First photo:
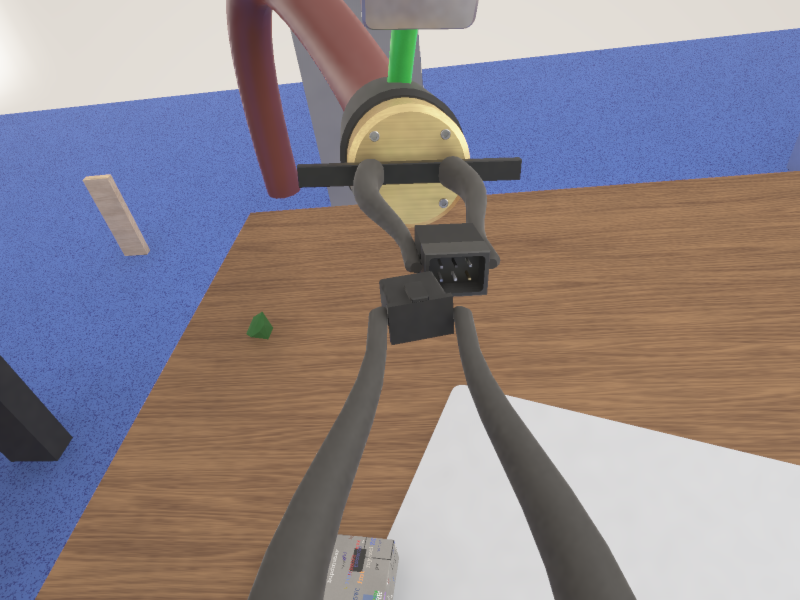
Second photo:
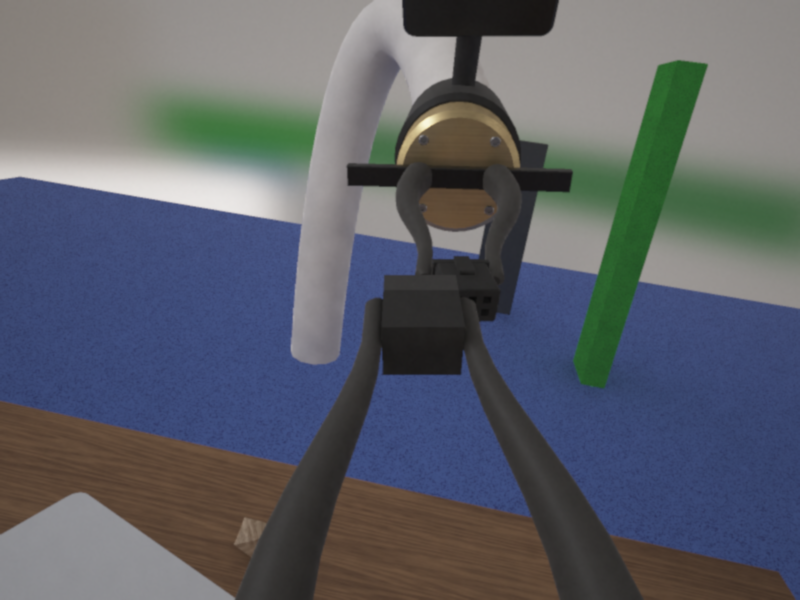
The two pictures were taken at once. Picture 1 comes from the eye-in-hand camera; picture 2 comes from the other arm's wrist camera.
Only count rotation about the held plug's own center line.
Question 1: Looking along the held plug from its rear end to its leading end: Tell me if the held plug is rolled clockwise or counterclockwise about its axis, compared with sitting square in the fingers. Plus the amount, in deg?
4 degrees counterclockwise
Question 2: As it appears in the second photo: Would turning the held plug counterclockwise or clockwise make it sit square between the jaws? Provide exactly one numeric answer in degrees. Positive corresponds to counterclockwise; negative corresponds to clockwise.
4
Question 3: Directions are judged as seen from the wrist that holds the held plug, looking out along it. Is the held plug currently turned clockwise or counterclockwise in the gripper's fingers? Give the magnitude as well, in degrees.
4 degrees counterclockwise
